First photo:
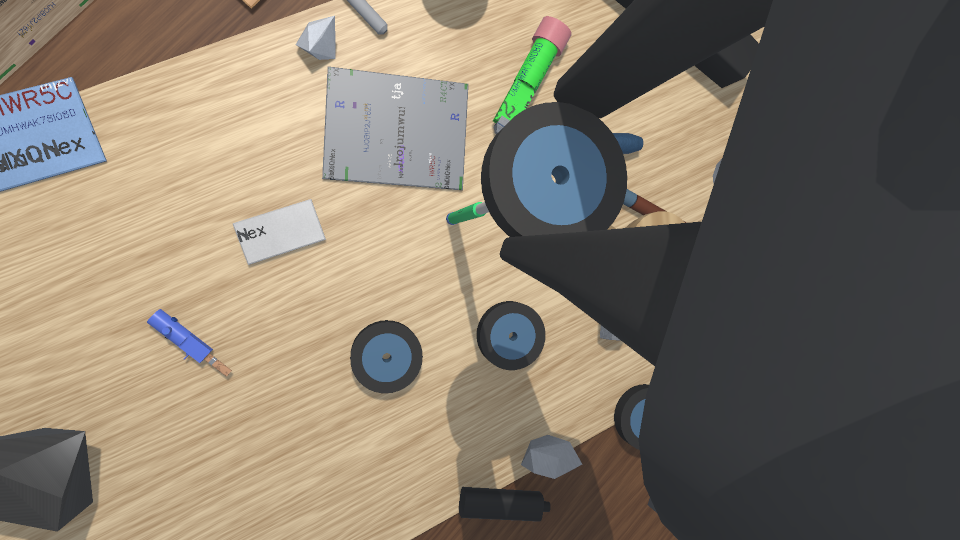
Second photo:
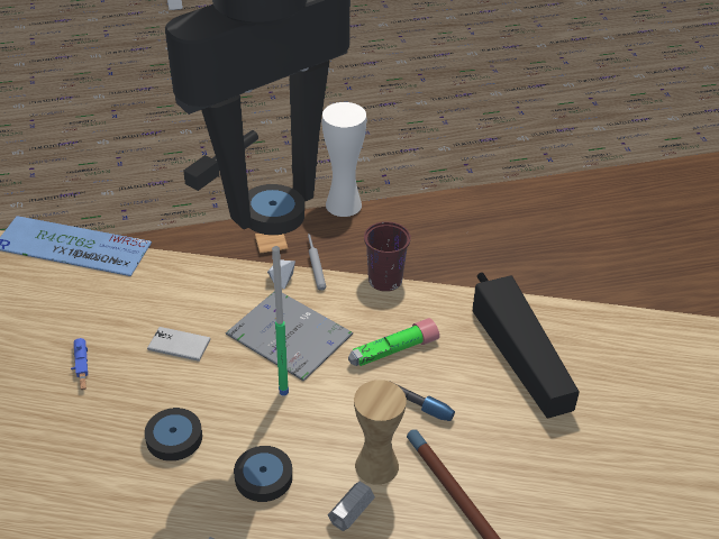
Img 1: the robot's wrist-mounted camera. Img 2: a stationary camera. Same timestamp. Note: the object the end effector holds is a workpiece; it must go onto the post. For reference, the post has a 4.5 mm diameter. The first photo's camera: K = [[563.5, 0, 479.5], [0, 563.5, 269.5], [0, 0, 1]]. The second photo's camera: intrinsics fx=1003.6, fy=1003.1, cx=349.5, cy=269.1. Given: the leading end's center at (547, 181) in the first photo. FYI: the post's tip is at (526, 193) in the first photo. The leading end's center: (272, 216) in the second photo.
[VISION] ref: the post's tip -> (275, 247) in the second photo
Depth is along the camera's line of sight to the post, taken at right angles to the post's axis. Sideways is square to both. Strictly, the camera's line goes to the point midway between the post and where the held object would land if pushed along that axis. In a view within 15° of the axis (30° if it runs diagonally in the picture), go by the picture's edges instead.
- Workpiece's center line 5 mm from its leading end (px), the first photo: (554, 178)
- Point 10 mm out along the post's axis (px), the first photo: (537, 190)
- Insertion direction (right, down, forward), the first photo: [-0.22, -0.03, 0.98]
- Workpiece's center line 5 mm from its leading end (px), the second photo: (272, 209)
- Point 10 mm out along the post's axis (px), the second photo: (275, 234)
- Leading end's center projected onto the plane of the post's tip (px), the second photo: (274, 245)
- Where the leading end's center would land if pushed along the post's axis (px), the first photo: (521, 191)
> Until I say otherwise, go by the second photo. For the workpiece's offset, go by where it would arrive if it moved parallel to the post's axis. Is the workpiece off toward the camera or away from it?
away
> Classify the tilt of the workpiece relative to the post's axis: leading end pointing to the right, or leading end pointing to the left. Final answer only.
Left
